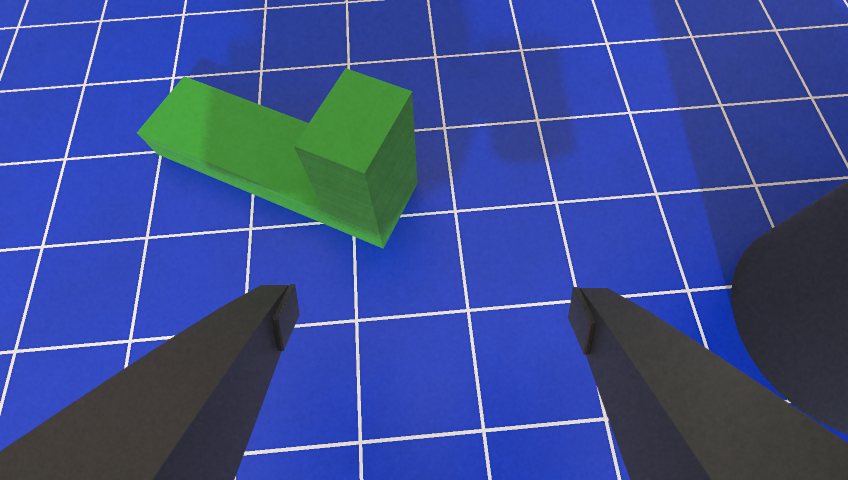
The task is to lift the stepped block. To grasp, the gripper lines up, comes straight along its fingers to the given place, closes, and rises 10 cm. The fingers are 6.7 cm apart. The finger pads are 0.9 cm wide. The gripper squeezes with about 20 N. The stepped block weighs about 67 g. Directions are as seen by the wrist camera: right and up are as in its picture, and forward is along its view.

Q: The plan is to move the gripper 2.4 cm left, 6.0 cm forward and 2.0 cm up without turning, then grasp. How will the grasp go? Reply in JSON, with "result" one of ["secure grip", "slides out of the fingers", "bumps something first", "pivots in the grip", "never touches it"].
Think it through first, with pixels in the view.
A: Open fingertips: (275, 225) and (454, 226)
Their height above the table: 0.5 cm
Way in: clear.
The fingers overlap it by 1.3 cm from their tips.
They meet a corner or a slope.
That's too steep for friction to hold.
Answer: {"result": "slides out of the fingers"}

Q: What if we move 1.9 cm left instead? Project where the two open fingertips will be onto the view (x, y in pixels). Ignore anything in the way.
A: (219, 299) and (490, 302)
